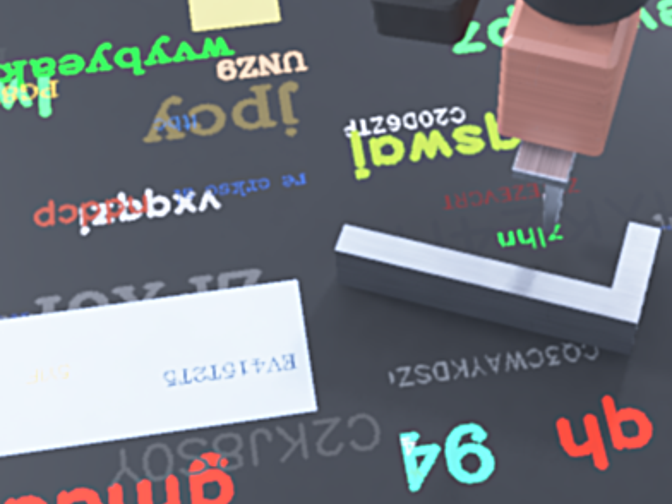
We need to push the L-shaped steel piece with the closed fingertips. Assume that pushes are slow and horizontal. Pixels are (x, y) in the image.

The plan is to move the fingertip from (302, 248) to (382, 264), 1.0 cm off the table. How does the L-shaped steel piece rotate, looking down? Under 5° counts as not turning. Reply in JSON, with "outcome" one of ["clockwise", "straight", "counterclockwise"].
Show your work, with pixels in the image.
In the image, it goes mostly right.
The center of mass is at (518, 286). Projected to the push's height, it's at (517, 291).
The push's line passes through the center of mass.
Pushing right, through the center of mass, slides it with almost no turn.
Answer: {"outcome": "straight"}
